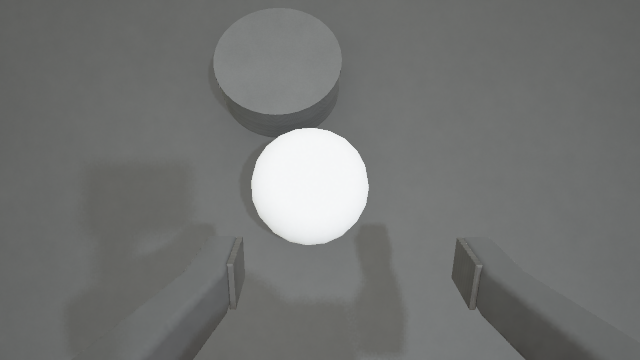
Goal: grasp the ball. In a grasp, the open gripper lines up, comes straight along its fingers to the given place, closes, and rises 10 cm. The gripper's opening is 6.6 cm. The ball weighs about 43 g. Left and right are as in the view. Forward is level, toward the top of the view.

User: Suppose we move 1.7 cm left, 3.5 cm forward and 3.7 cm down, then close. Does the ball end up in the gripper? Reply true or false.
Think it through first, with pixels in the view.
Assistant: Open fingertips: (224, 189) and (378, 190)
Their height above the table: 3.1 cm
Way in: clear.
The fingers overlap it by 1.9 cm from their tips.
Width at the pads: 4.8 cm
Once gripped, the pads press on it about 15° from head-on.
Weight: about 43 g
Center of mass: (310, 186)
The pads can hold that.
Answer: true

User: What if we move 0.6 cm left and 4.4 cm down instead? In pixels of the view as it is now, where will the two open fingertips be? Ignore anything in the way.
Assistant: (247, 276) and (406, 276)

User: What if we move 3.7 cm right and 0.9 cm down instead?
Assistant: (359, 262) and (553, 262)

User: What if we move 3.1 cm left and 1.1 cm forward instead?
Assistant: (149, 222) and (354, 223)
